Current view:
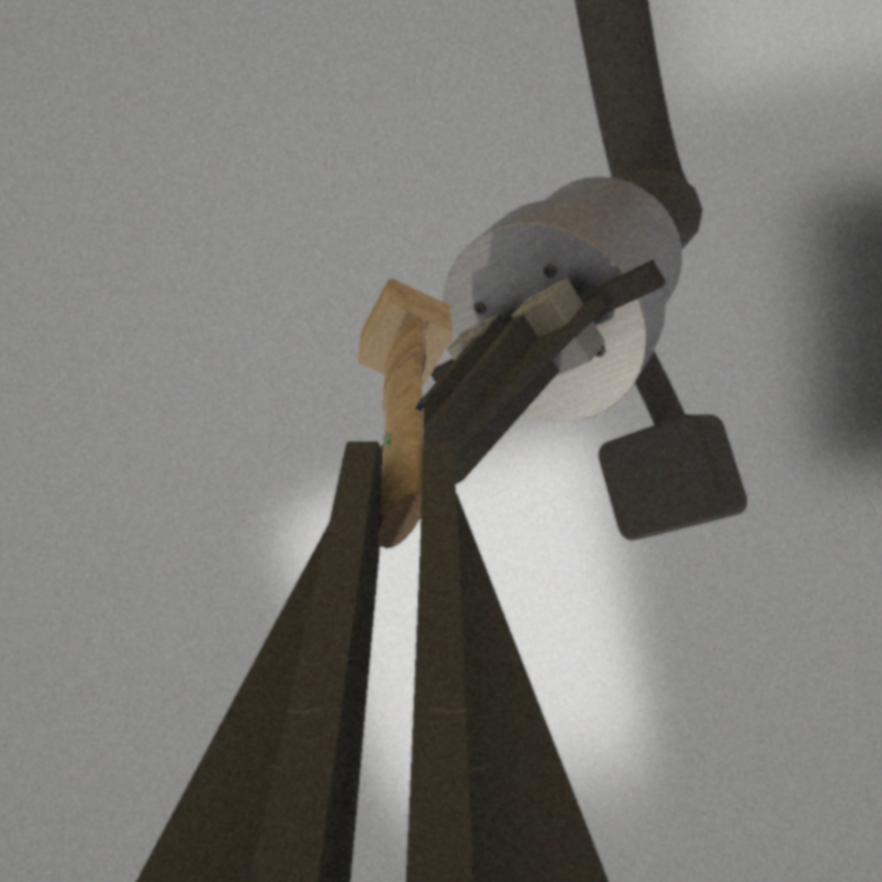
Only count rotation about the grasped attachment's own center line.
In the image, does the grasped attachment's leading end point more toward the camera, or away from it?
Away
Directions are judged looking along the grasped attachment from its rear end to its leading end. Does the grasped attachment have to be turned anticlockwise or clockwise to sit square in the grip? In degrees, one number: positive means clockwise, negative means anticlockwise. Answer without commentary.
-28
